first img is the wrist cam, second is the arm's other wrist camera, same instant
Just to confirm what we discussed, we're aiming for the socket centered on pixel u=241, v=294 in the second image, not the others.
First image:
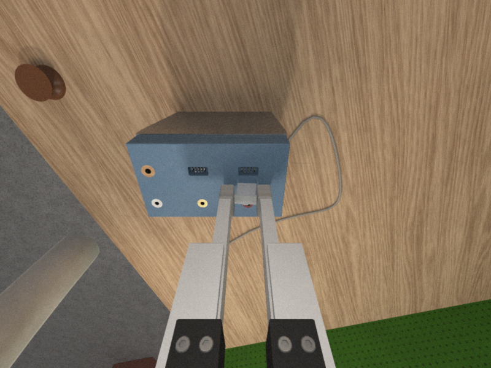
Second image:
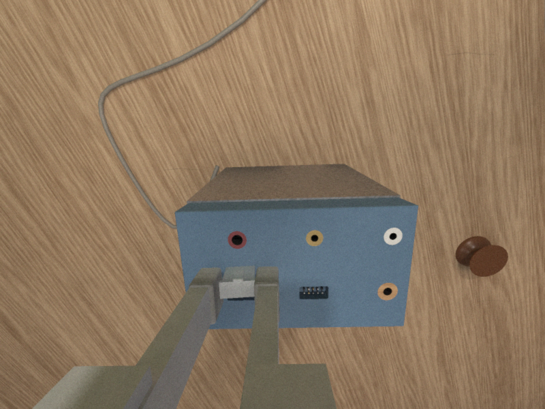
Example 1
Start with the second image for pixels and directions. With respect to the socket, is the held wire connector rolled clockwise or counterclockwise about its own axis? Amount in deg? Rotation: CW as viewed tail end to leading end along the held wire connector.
0.0°

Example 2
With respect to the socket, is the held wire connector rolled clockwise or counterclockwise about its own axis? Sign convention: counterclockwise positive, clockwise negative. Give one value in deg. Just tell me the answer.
0.0

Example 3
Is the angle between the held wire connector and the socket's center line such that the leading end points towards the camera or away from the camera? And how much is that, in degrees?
5.8° away

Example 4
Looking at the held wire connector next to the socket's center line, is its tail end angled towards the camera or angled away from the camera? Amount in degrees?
5.8° towards

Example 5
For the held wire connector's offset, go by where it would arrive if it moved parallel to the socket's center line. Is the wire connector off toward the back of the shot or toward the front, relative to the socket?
Toward the front

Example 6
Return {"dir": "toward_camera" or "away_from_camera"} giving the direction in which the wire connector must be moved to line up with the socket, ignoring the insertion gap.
{"dir": "away_from_camera"}

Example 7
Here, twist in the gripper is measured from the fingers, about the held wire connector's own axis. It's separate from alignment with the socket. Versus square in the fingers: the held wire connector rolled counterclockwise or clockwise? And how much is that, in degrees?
0.2° counterclockwise

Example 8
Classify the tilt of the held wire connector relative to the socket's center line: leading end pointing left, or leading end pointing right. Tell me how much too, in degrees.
3.0° left
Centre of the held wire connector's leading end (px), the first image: x=247, y=186
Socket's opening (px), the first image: x=248, y=171
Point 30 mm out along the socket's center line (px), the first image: x=248, y=192
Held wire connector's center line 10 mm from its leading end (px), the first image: x=246, y=194
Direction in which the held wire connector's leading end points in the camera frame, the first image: [0.08, -0.59, 0.80]
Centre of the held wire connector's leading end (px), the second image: x=240, y=272
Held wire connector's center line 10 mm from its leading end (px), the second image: x=239, y=281
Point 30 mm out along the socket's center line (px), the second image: x=230, y=337
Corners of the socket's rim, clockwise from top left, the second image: x=226, y=288, x=255, y=287, x=255, y=300, x=227, y=300
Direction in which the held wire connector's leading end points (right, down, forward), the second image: [-0.06, -0.16, 0.99]
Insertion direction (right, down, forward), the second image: [0.01, -0.24, 0.97]
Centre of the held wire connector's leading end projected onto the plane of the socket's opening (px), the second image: x=241, y=271
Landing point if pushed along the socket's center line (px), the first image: x=247, y=185
